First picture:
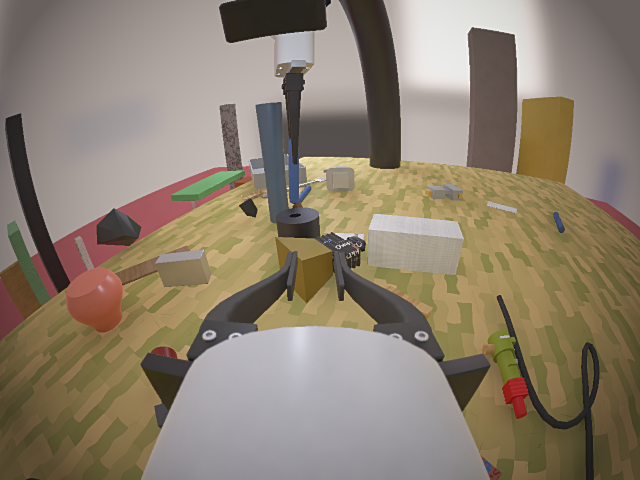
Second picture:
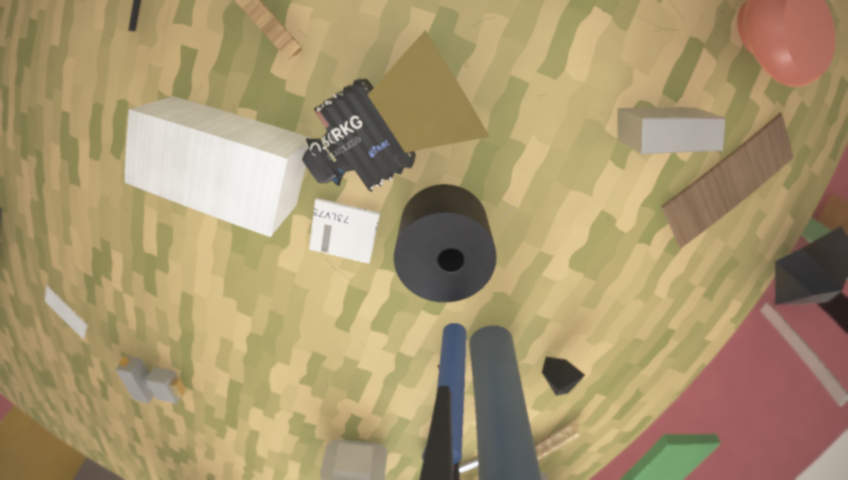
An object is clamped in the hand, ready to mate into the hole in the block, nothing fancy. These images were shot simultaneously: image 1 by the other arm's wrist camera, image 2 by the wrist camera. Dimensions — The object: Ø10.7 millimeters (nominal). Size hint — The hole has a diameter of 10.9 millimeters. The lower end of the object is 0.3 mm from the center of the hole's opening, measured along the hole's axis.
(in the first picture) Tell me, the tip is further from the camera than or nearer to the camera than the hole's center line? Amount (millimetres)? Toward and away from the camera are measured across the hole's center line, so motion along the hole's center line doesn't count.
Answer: 35.4 mm further

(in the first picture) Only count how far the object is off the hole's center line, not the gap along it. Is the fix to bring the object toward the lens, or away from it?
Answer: Toward the lens, 35.4 mm.
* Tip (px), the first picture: (294, 202)
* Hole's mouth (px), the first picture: (294, 215)
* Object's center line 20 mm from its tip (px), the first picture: (293, 185)
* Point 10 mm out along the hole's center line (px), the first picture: (293, 205)
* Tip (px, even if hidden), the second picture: (454, 329)
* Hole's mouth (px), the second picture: (451, 261)
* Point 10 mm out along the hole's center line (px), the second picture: (451, 274)
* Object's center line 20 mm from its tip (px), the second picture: (452, 359)
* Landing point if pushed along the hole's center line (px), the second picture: (454, 328)
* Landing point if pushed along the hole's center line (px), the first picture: (294, 203)
